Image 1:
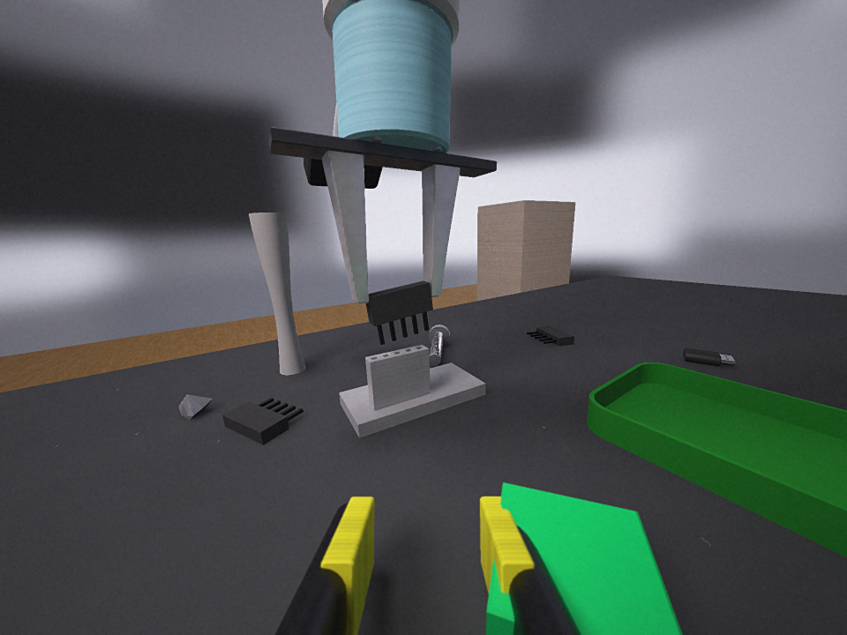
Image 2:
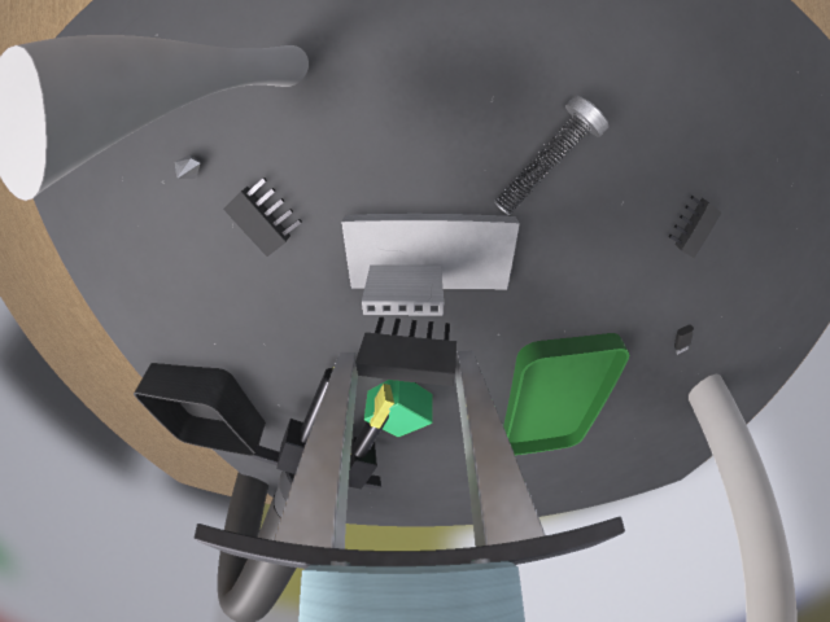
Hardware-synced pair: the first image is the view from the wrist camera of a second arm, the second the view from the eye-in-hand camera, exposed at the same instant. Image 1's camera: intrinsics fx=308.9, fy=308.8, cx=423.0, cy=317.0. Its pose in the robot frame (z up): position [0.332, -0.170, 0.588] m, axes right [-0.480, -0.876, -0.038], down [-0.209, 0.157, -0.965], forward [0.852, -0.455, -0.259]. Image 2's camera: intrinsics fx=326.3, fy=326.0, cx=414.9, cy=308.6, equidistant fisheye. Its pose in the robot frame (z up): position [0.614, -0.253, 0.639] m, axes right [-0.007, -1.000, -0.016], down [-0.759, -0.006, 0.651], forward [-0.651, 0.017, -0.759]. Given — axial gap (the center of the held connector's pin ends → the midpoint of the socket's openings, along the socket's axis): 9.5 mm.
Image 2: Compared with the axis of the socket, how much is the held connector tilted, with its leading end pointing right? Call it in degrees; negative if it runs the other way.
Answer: 6

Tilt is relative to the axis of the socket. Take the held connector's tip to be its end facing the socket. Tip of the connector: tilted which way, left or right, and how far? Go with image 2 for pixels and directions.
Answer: 6° to the right

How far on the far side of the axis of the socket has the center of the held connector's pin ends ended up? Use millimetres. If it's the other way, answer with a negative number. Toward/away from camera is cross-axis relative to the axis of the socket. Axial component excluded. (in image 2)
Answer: -0.4
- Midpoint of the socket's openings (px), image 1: (397, 352)
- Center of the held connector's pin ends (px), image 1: (405, 336)
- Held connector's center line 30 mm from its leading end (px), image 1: (398, 292)
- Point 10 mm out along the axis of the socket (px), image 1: (396, 337)
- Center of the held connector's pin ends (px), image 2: (414, 321)
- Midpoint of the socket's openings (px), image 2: (402, 308)
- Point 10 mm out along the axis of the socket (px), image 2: (401, 322)
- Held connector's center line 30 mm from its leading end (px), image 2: (405, 370)
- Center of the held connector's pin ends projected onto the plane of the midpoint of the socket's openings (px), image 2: (414, 308)
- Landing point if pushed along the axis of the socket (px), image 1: (406, 350)

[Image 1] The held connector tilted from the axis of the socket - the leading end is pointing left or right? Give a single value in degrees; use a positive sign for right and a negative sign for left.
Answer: 6

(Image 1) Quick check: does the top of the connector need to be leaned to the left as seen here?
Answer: No.

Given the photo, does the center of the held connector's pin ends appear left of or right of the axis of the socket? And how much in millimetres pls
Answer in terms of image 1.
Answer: Right, 5.5 mm

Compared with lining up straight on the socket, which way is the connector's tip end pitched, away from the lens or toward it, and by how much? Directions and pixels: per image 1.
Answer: Away from the lens, 3°

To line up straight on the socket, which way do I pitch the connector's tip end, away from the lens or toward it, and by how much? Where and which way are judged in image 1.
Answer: Toward the lens, 3°
